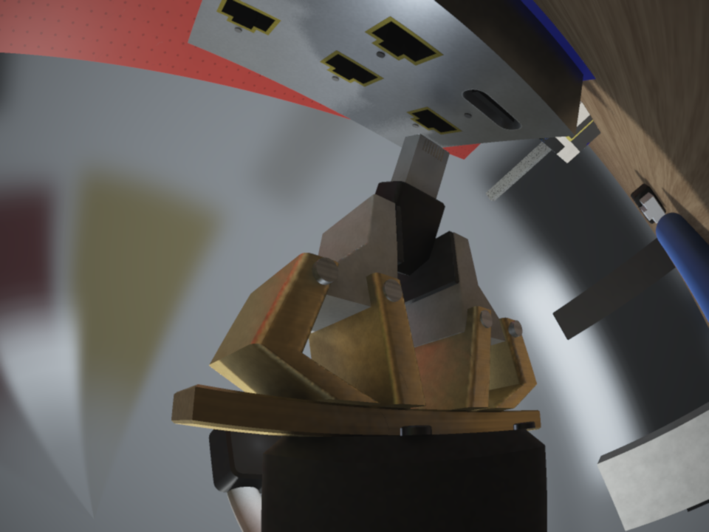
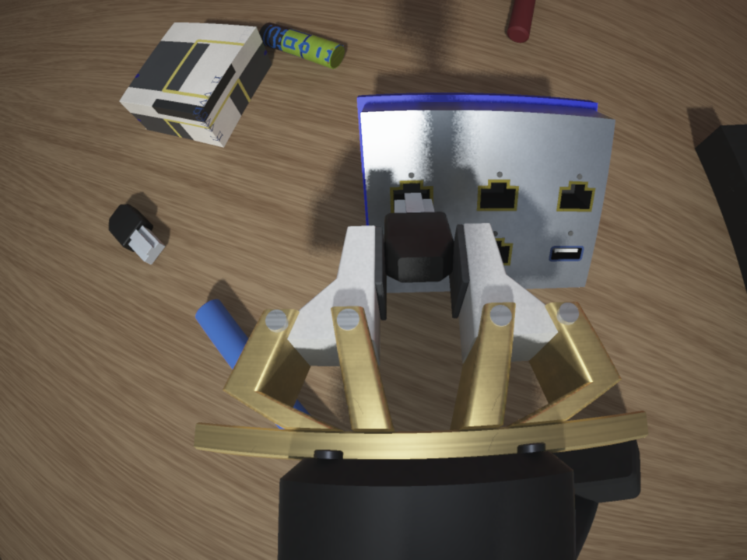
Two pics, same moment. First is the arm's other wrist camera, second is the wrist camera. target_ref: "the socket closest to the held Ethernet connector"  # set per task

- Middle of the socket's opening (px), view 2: (411, 199)
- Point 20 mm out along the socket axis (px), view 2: (414, 225)
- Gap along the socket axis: 8 mm
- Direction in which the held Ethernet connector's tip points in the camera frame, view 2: [0.03, -0.55, 0.84]
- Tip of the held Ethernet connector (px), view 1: (427, 144)
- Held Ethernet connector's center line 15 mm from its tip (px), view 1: (412, 193)
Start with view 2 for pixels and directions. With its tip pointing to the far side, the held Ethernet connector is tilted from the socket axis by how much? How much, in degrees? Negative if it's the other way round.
0
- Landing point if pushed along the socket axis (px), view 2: (412, 200)
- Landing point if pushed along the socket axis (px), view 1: (434, 121)
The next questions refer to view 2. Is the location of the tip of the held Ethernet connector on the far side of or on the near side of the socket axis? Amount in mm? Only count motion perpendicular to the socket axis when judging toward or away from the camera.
0 mm
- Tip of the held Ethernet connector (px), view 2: (413, 208)
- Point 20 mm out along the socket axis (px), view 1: (415, 184)
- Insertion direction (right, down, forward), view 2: [0.04, -0.54, 0.84]
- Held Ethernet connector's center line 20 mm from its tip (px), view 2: (416, 237)
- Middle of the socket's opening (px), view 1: (434, 121)
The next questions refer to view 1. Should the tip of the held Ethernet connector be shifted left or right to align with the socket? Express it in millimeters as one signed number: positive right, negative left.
0
